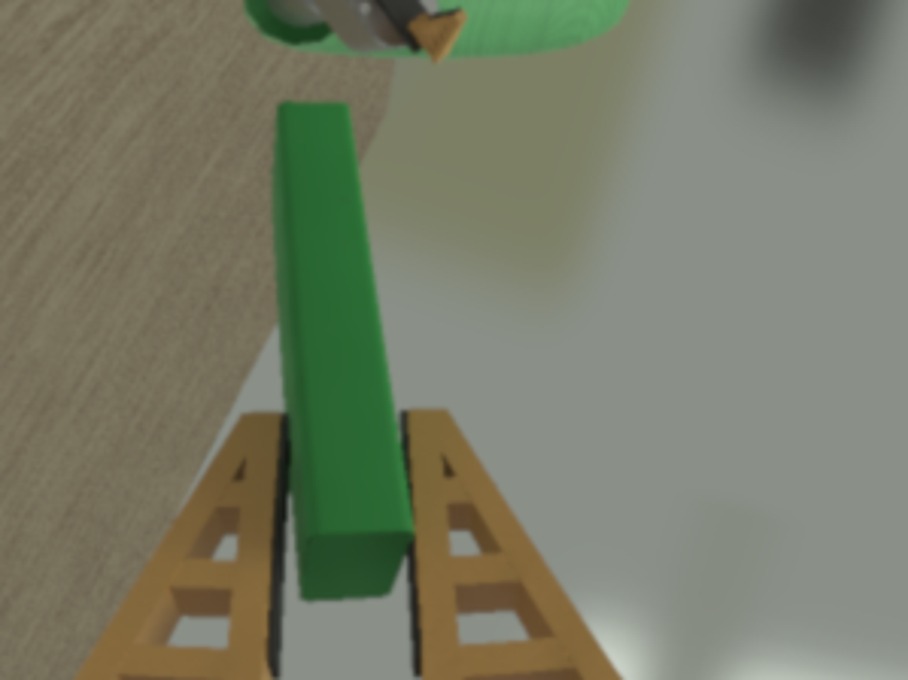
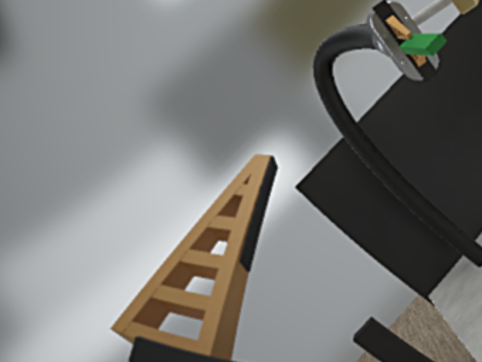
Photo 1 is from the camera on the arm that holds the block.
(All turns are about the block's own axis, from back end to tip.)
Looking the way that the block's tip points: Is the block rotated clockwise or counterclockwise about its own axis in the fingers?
clockwise
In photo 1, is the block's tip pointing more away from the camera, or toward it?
away
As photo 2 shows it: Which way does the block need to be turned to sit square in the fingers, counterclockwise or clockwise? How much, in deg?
8° clockwise
